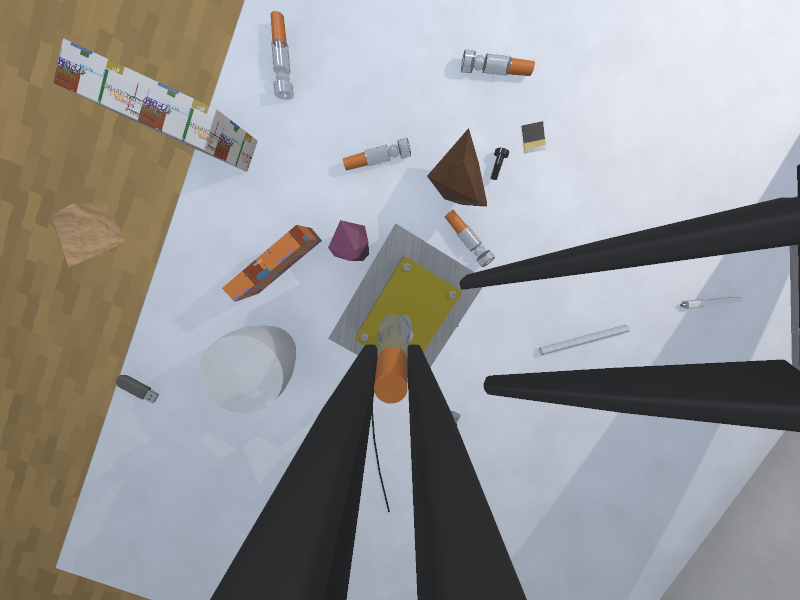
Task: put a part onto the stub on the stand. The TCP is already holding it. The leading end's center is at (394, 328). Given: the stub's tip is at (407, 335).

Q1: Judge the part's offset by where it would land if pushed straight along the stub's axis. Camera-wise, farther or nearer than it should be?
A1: Nearer
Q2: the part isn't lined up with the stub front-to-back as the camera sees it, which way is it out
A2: forward, toward the camera
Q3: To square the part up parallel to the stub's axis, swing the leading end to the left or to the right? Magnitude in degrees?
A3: 1° left
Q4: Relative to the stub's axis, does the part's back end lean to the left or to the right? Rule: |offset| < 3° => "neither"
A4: neither
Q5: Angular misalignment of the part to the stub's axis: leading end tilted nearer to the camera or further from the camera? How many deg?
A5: 2° nearer
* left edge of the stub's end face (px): (401, 336)
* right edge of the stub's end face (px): (413, 335)
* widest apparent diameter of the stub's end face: 12 px
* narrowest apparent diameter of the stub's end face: 11 px
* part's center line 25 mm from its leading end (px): (393, 343)
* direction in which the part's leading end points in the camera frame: [0.00, -0.22, 0.98]
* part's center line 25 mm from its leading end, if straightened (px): (394, 341)
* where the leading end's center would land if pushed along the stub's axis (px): (394, 328)
